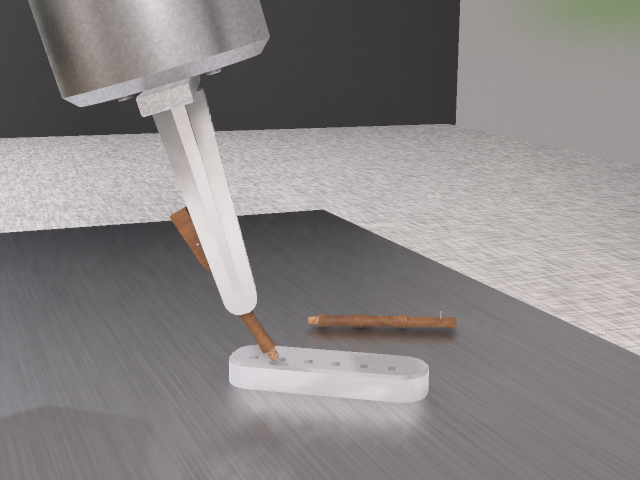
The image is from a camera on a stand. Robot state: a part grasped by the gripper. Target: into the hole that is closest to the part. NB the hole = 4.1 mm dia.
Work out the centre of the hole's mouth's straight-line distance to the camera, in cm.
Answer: 36.0 cm

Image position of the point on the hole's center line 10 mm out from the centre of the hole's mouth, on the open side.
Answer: [281, 333]

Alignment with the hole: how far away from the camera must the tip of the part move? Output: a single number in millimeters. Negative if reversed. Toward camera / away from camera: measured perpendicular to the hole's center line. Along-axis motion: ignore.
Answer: 1

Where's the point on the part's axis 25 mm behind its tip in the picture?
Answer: [239, 303]

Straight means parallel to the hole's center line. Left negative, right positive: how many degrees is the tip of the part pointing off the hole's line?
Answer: 31.6°

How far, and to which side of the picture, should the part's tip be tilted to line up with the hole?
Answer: 31.6° to the left

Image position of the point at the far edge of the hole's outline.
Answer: [281, 357]

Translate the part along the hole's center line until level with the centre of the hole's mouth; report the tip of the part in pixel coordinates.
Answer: [275, 360]

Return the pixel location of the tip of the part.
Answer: [275, 358]

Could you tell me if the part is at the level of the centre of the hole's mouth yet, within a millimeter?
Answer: yes

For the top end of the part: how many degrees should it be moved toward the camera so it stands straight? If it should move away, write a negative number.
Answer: -1.7°

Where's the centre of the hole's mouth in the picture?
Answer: [281, 359]
